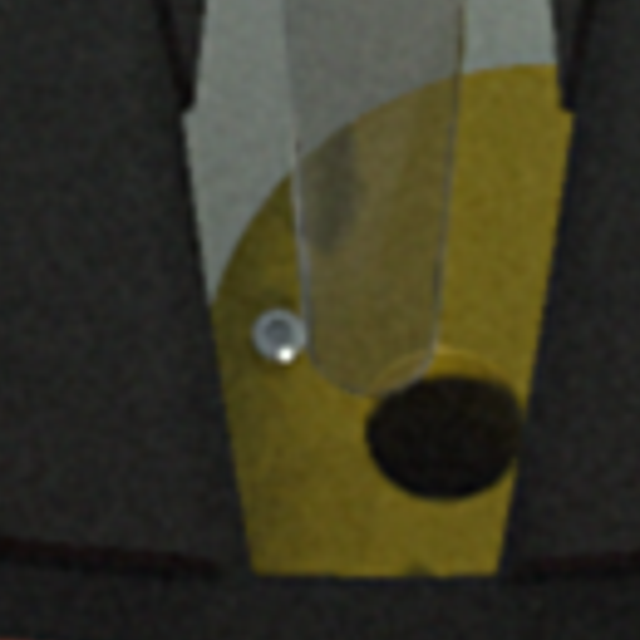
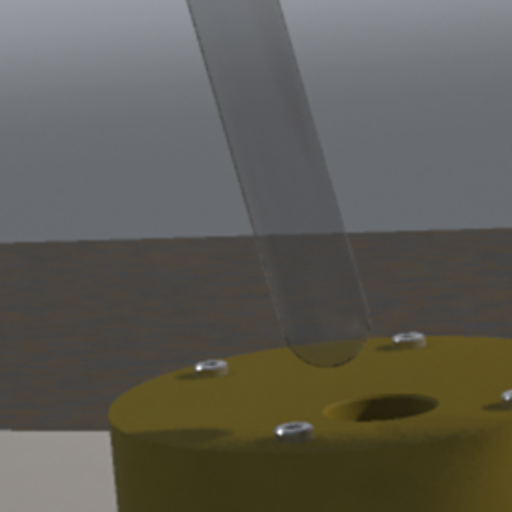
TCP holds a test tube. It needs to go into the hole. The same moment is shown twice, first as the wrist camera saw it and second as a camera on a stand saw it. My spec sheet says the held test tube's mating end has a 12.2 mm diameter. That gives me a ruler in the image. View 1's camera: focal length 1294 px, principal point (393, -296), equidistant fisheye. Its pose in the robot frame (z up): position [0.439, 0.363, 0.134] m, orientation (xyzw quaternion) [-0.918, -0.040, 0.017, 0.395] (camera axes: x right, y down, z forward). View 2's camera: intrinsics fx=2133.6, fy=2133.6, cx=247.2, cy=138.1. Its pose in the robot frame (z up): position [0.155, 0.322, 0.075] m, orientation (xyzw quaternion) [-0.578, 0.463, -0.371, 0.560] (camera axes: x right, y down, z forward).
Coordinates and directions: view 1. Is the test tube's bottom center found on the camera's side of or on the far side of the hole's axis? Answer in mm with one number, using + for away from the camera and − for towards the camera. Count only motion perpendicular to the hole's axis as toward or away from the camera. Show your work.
View 1: bottom at (370, 362), hole at (443, 424)
View 2: bottom at (338, 365), hole at (380, 407)
Let g be the gap along the axis, d the offset away from view 1's camera, and s the offset to the right in view 1
s ≈ -7.1 mm
In view 1 it looks 5.1 mm out along the axis: 0.26 g + 0.96 d + 0.1 s = 5.1
In view 2 it looks 6.2 mm out along the axis: 0.97 g + 0.05 d + 0.22 s = 6.2
Solving: g = 7.8 mm, d = 3.9 mm
Answer: 3.9

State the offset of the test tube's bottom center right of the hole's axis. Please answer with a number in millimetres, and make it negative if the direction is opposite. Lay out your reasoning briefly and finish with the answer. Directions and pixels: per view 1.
Bottom at (370, 362), hole at (443, 424)
Gap along the axis ≈ 7.8 mm
Pushed straight in, it lands at (372, 385)
Its miss has a component of 73.2 px left
Scale that way ≈ 10.27 px/mm
Offset = 73.2 / 10.27 = 7.1 mm
Answer: -7.1

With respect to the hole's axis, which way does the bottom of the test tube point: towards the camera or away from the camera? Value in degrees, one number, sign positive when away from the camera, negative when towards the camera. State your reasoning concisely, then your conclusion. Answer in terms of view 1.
If it were straight, the test tube would be seen about 18° from end-on
It's seen about 29° from end-on
Its top leans 29 - 18 = 11° away from the camera, so its bottom points towards the camera
Answer: -11

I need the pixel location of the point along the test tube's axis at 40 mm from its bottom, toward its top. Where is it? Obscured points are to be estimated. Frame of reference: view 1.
(374, 89)

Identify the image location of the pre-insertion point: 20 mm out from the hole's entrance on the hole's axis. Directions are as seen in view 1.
(451, 366)

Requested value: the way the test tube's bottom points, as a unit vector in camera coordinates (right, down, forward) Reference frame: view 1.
[-0.02, 0.85, 0.53]

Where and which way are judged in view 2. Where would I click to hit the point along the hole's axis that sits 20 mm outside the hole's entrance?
(368, 267)

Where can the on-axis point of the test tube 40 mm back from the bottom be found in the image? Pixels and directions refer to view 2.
(257, 86)

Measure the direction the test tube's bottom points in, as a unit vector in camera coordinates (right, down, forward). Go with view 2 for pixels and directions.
[0.28, 0.96, 0.03]

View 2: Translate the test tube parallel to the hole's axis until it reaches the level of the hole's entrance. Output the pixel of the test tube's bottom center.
(342, 420)
